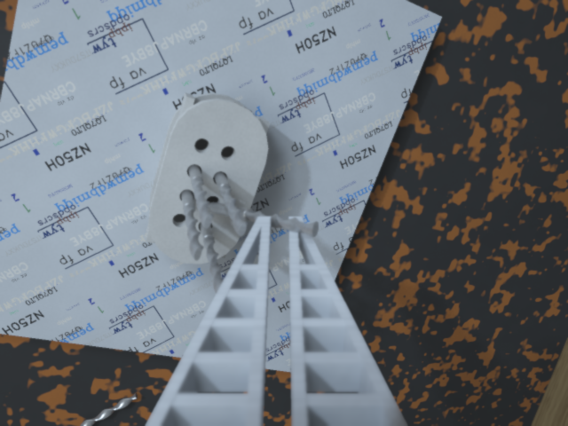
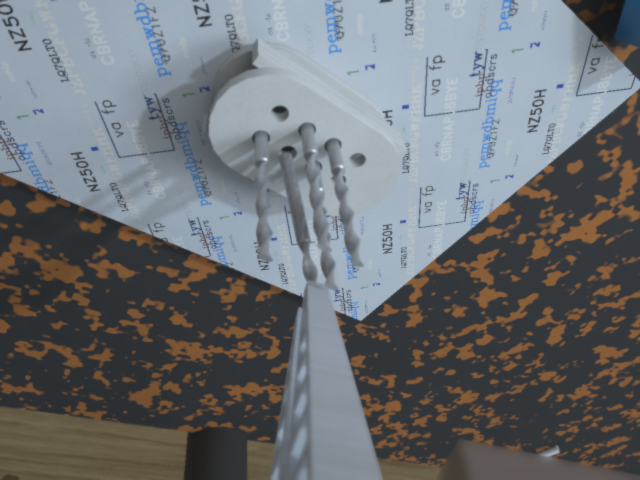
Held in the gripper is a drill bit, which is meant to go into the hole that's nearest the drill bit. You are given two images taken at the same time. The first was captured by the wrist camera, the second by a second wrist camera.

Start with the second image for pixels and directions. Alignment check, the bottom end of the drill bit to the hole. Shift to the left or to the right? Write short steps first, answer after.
Leading end at (285, 155), hole at (288, 153)
Gap along the axis ≈ 2.0 mm
Pushed straight in, it lands at (284, 151)
Its miss has a component of 3.3 px to the left
Scale that way ≈ 3.24 px/mm
Offset = 3.3 / 3.24 = 1.0 mm
Answer: Right

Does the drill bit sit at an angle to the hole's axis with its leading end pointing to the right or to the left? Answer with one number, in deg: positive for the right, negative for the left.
-6

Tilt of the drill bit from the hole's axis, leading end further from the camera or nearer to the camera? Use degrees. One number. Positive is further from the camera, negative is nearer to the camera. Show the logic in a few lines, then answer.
Leading end at (285, 155)
30 mm back along its center line: (304, 242)
If it were straight, that would be at (290, 220)
The difference has a component of 28.6 px further from the camera
At about 2.65 px/mm, that's 28.6 / 2.65 = 10.8 mm
Its tail end leans asin(10.8 / 30) = 21° that way, so its leading end points nearer to the camera
Answer: -21

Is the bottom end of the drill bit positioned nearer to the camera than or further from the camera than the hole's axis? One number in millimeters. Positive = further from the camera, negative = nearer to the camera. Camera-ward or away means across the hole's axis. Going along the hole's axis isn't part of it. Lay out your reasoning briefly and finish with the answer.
The second image: leading end at (285, 155), hole at (288, 153)
The first image: leading end at (212, 207), hole at (212, 202)
Let g be the gap along the axis, d the offset away from the second image's camera, and s the offset to the right in the second image
s ≈ -1.0 mm
In the second image it looks 0.6 mm out along the axis: 0.57 g + 0.82 d = 0.6
In the first image it looks -0.5 mm across the axis (right is positive): 1.0 d - 0.1 s = -0.5
Solving: g = 1.9 mm, d = -0.6 mm
Answer: -0.6

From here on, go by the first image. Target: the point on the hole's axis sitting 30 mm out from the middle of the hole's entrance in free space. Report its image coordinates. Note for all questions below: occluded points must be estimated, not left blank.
(222, 233)

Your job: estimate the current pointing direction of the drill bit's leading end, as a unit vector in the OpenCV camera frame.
[-0.52, -0.09, 0.85]

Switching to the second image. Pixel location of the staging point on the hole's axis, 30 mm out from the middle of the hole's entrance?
(294, 217)

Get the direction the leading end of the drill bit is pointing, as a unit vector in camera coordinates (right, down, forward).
[-0.21, -0.89, 0.41]

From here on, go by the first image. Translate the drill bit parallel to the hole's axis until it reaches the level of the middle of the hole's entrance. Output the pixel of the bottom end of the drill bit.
(212, 205)
